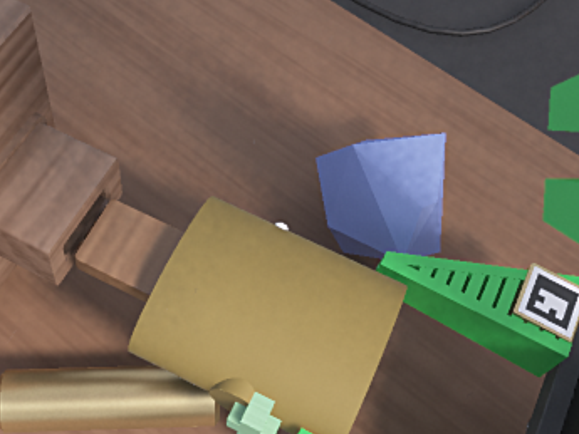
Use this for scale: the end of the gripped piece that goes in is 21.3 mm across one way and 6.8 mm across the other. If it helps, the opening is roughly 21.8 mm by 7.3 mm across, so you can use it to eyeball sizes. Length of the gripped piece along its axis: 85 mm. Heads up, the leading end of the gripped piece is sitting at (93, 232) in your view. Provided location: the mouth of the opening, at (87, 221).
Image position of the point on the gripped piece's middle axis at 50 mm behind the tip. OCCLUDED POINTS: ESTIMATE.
(253, 309)

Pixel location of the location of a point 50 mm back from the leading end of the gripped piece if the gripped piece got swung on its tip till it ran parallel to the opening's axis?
(251, 311)

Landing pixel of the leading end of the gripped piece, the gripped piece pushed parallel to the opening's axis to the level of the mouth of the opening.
(84, 227)

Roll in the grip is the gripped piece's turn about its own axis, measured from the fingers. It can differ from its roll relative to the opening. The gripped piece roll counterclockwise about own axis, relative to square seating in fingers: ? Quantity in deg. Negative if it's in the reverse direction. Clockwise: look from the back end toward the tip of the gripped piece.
0

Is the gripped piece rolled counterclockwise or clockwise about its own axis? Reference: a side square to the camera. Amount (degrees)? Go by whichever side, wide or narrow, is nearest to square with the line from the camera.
Clockwise, 22°

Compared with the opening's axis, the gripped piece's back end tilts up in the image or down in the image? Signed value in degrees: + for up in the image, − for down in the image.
+1

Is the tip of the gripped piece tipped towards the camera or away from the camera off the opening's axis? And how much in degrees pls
Towards, 4°

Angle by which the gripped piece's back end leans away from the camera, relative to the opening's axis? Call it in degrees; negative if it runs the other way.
+4
